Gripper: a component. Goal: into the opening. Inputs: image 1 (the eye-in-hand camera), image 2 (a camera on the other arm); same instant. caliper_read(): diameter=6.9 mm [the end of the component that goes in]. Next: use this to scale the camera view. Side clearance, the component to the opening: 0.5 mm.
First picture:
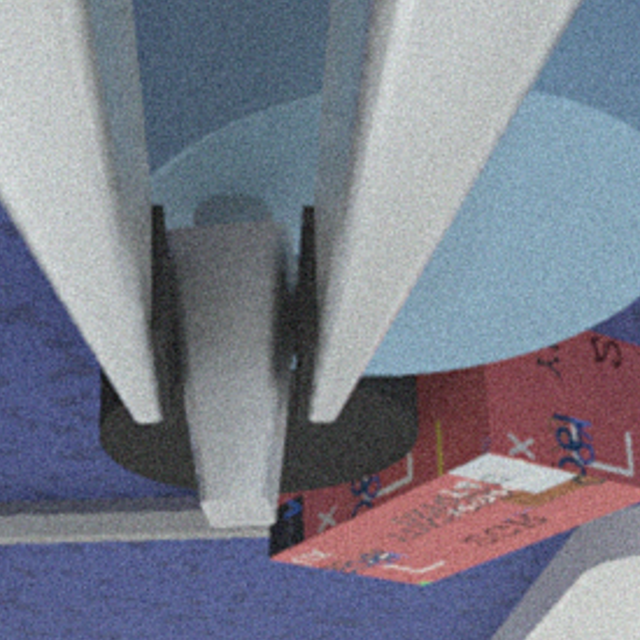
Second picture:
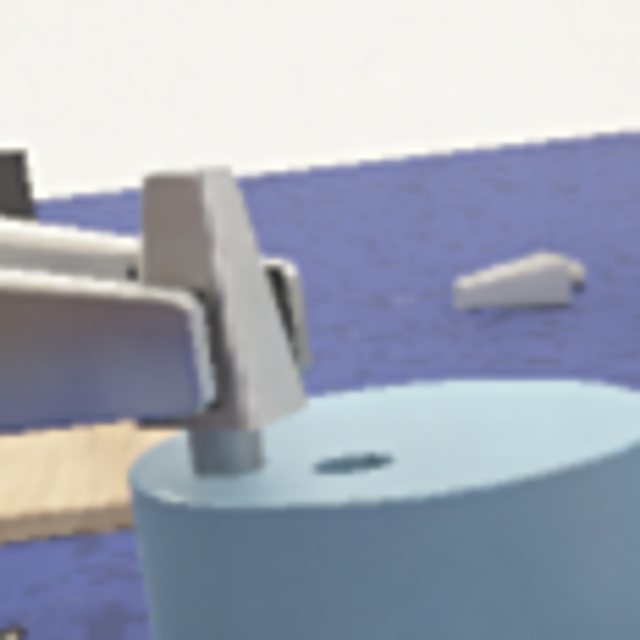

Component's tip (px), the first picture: (232,215)
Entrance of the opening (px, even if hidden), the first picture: (282,273)
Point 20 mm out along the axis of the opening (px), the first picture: (286,472)
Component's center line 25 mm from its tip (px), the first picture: (238,485)
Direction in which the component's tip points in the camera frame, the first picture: [-0.03, -0.96, 0.29]
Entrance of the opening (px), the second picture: (352,463)
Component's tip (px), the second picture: (230,469)
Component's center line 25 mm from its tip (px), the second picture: (190,197)
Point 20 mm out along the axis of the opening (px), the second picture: (324,246)
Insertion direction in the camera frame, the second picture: [0.09, 0.94, 0.34]
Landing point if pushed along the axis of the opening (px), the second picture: (230,471)
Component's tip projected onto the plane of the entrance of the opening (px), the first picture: (232,213)
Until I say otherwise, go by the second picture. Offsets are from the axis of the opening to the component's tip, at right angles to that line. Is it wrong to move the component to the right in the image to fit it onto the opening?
No
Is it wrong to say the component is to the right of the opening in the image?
Yes
